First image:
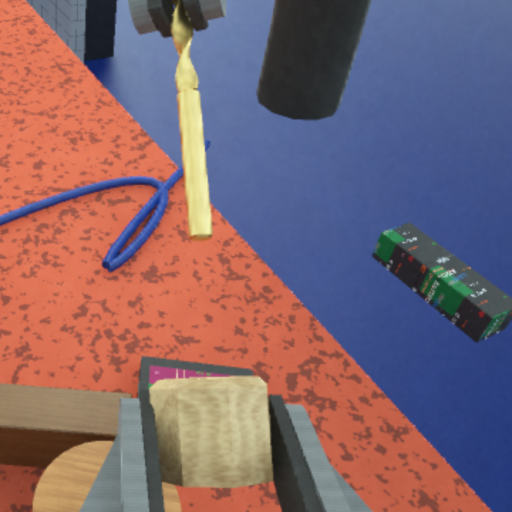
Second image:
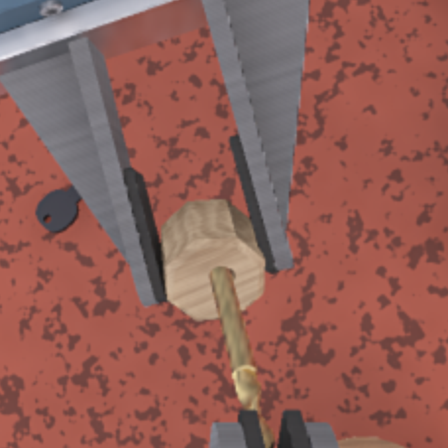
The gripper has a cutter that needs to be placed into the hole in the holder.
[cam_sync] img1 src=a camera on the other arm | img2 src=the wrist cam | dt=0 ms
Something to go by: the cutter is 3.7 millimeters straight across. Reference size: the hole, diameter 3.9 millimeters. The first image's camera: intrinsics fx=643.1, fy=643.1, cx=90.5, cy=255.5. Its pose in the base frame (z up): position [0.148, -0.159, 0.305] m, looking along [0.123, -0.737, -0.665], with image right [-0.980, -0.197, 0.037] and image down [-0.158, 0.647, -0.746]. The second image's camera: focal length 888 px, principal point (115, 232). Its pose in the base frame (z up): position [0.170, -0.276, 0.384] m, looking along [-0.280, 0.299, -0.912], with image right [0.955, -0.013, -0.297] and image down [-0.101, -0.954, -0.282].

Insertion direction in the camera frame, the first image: [0.04, 0.99, -0.17]
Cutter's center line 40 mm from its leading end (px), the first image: (180, 10)
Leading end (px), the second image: (219, 273)
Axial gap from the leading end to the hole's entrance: 22 mm
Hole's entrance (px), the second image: (225, 276)
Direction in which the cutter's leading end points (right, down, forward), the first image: [0.05, 0.97, -0.22]
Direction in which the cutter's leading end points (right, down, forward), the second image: [-0.06, -0.56, 0.82]
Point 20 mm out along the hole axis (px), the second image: (240, 339)
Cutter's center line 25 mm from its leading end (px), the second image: (246, 377)
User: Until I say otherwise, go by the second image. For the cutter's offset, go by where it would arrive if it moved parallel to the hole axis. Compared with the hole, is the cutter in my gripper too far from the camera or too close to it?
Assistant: It's too close to the camera.
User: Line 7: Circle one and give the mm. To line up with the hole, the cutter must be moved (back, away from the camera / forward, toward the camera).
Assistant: Back, away from the camera, 16 mm
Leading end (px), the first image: (201, 239)
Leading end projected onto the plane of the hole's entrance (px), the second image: (205, 209)
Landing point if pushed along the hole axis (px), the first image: (210, 381)
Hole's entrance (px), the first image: (196, 379)
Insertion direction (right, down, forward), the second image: [-0.03, -0.52, 0.85]
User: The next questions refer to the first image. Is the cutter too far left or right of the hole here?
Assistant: right
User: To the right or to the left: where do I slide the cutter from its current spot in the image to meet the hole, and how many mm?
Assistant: To the left, 2 mm
